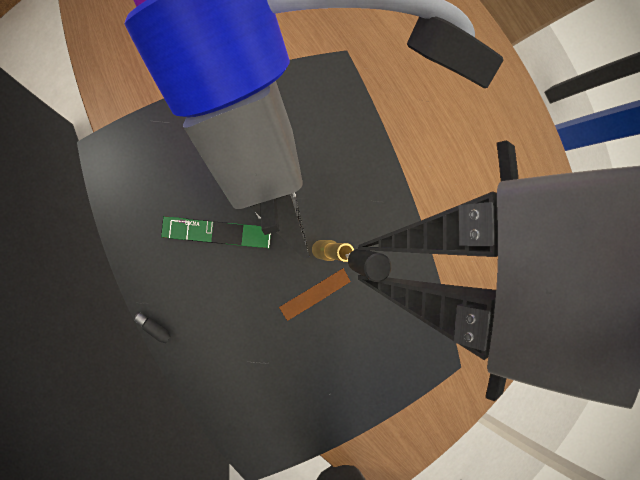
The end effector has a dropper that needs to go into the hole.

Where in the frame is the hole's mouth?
(345, 252)
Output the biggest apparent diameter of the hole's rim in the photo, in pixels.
15 px
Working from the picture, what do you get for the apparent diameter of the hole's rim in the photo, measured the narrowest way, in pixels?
14 px
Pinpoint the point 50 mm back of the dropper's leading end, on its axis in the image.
(363, 262)
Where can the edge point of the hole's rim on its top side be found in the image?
(346, 245)
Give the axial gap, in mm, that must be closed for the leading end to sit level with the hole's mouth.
2.2 mm
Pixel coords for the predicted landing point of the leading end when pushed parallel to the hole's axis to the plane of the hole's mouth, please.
(345, 255)
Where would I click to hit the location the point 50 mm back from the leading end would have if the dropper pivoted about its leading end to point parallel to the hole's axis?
(373, 259)
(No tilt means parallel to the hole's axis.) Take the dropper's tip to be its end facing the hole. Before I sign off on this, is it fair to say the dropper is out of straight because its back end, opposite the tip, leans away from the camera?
No
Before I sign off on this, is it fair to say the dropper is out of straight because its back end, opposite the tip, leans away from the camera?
No
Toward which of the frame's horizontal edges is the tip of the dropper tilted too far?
Toward the top edge
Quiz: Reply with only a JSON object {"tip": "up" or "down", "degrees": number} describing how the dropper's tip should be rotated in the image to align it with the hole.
{"tip": "down", "degrees": 3}
